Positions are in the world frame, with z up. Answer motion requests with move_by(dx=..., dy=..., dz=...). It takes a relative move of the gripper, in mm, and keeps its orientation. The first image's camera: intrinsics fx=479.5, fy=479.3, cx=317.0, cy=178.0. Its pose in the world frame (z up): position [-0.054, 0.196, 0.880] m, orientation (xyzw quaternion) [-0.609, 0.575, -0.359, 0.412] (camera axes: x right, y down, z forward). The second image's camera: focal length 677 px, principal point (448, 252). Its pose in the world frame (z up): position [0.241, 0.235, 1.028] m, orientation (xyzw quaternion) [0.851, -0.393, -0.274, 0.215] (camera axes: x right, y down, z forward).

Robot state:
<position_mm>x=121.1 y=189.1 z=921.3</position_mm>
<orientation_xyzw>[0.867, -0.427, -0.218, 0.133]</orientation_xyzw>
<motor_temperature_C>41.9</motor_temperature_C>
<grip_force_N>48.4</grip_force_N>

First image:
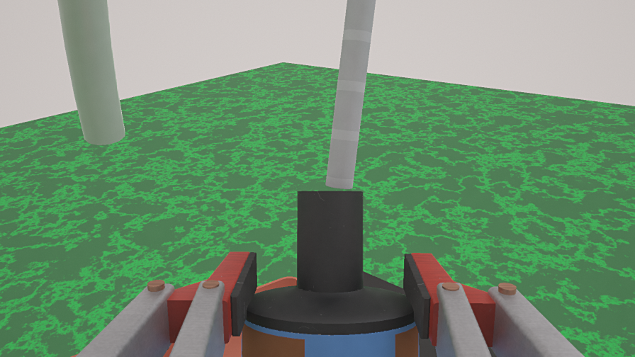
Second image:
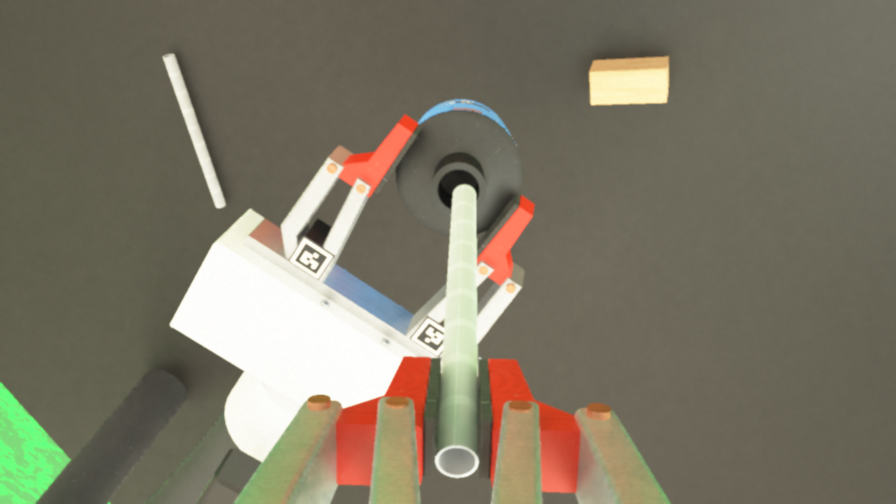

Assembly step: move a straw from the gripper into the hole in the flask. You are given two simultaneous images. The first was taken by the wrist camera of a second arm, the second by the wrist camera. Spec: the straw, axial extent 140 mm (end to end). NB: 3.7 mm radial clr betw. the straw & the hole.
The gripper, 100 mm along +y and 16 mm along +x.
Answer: move_by(dx=16.0, dy=100.0, dz=0.0)

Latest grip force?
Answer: 48.4 N
